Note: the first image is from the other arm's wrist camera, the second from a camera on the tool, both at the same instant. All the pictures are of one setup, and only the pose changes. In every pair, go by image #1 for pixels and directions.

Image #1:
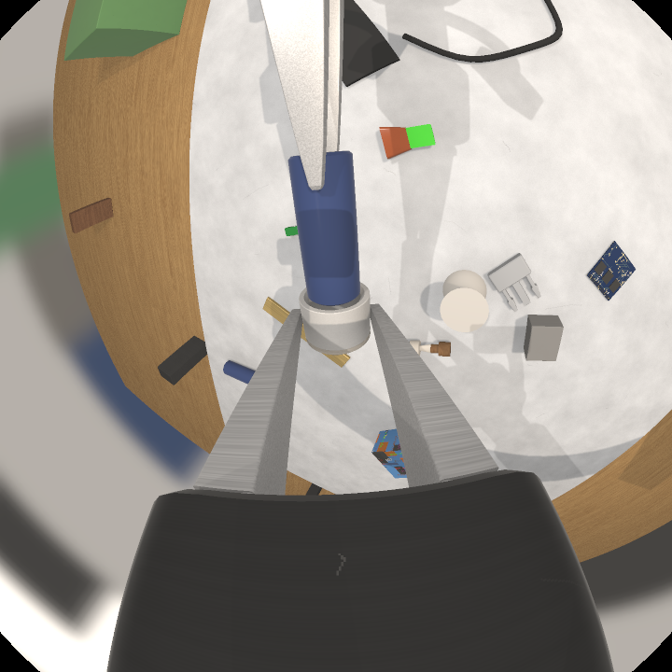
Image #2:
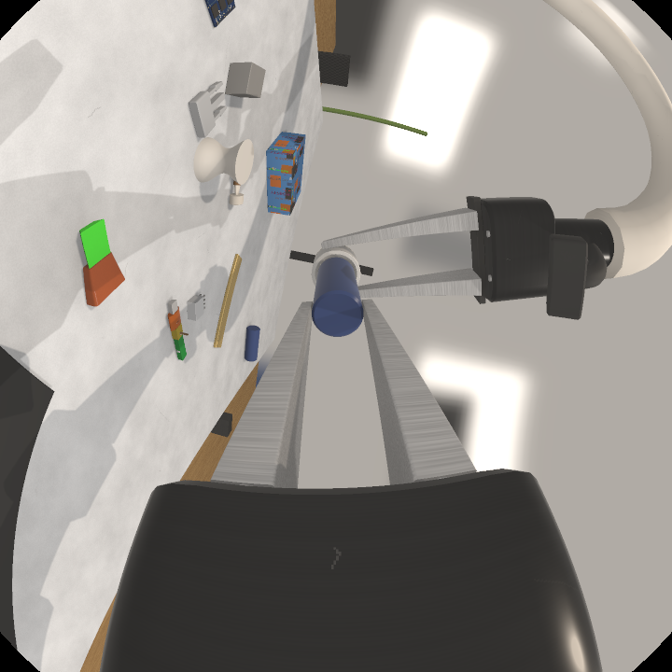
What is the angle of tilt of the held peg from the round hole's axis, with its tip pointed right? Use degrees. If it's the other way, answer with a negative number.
0
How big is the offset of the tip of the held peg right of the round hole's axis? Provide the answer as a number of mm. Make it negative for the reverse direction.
0.0
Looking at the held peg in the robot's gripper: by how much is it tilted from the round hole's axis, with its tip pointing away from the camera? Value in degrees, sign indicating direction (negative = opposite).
0
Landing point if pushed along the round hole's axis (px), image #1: [334, 293]

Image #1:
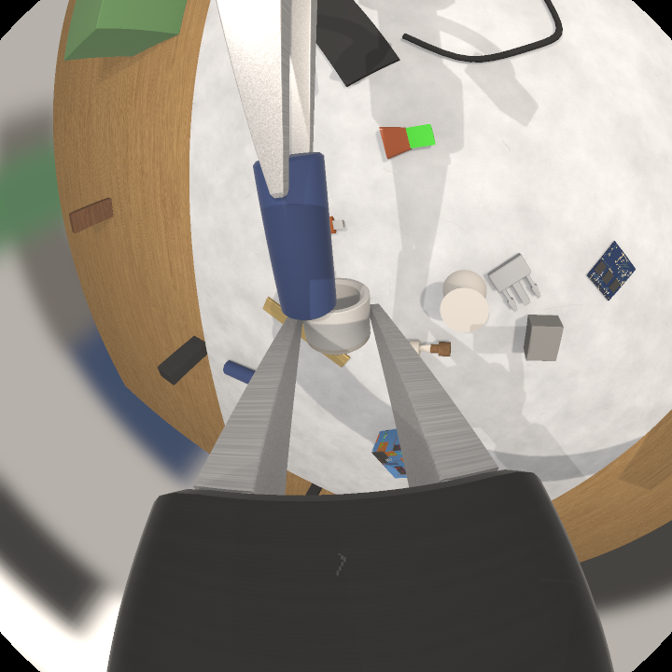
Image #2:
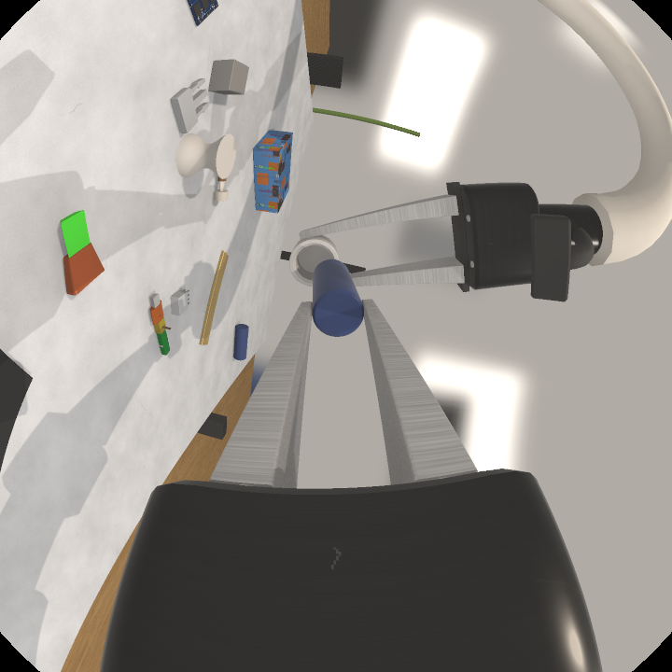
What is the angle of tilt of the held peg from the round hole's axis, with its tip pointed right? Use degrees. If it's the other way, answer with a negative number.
0
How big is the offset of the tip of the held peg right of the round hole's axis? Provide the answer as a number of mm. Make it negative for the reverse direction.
-13.6
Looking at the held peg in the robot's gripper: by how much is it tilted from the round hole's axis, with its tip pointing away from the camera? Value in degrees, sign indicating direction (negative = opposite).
+3
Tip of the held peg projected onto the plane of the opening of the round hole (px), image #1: [309, 306]
